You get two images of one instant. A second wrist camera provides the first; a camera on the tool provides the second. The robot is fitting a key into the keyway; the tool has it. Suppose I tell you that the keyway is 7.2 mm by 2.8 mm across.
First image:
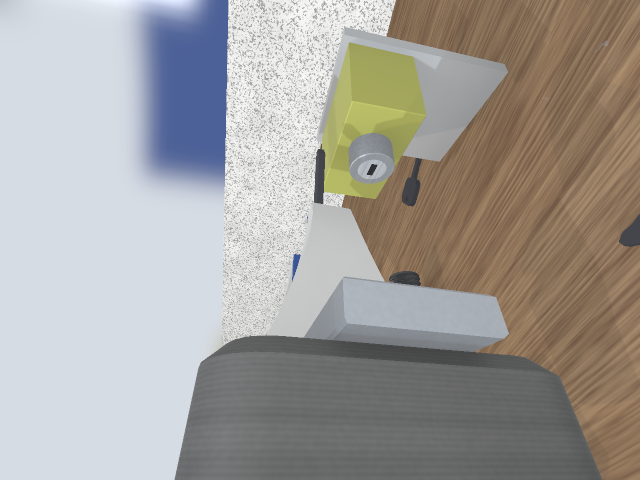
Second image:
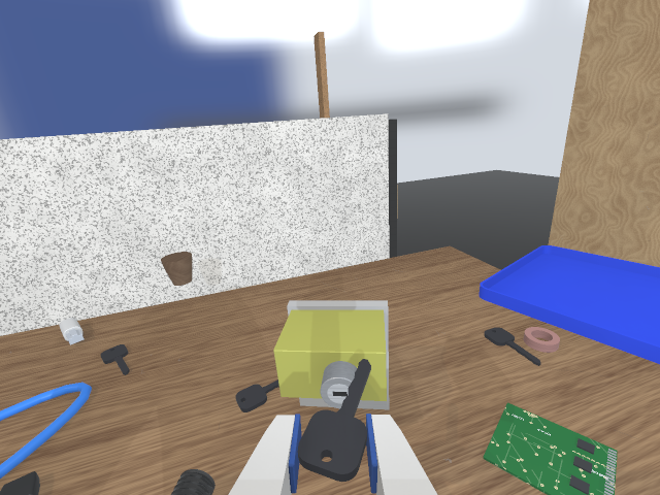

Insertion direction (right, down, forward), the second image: [0.12, -0.35, 0.93]
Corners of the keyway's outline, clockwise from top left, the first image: (371, 163), (377, 164), (372, 175), (366, 174)
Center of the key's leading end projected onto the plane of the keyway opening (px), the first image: (320, 137)
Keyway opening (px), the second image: (340, 393)
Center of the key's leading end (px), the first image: (320, 150)
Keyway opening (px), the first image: (372, 169)
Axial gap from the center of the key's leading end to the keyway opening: 7 mm
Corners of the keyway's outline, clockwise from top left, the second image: (332, 391), (347, 392), (347, 396), (333, 395)
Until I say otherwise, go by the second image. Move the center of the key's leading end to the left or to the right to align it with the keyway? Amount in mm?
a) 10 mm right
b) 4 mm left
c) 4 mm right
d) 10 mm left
d
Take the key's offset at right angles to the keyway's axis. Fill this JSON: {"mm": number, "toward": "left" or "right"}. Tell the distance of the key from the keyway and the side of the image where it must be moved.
{"mm": 10, "toward": "left"}
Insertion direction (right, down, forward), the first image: [0.01, -0.87, 0.49]
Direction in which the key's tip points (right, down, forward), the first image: [0.04, -0.96, 0.27]
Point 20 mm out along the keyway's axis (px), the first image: (375, 206)
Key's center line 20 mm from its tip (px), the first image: (318, 199)
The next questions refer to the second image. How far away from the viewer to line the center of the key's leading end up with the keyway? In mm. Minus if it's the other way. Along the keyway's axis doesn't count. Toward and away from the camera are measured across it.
27
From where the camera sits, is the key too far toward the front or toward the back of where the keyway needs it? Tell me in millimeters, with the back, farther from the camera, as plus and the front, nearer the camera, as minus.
-27 mm
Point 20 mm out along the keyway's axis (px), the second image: (335, 429)
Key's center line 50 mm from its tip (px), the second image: (322, 469)
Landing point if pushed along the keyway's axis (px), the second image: (365, 350)
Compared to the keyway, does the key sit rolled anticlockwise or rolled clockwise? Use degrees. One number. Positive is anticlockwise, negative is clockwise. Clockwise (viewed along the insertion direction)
-3
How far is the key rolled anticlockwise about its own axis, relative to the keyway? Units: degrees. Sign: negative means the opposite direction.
-3
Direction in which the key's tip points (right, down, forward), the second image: [0.36, -0.36, 0.86]
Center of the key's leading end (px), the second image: (365, 361)
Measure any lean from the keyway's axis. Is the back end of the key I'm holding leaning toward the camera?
No.
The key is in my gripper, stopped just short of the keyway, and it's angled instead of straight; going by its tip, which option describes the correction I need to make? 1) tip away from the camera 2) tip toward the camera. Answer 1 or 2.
1
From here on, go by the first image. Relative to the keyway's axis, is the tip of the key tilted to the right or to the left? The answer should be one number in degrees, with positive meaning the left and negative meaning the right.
-3
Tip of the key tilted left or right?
Right
